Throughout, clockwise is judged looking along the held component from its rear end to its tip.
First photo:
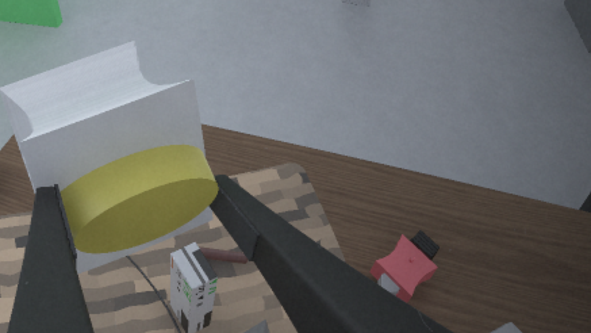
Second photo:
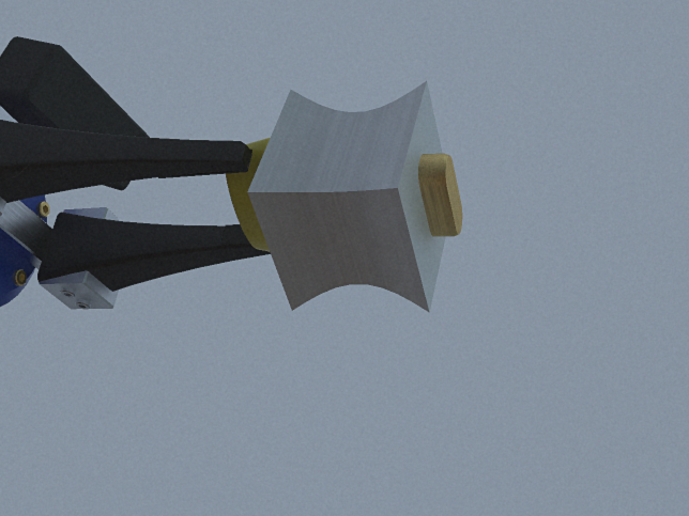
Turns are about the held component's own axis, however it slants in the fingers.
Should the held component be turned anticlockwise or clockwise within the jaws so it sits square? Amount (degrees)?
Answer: clockwise, 16.6°
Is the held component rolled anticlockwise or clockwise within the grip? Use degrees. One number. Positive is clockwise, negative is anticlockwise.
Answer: -16.6
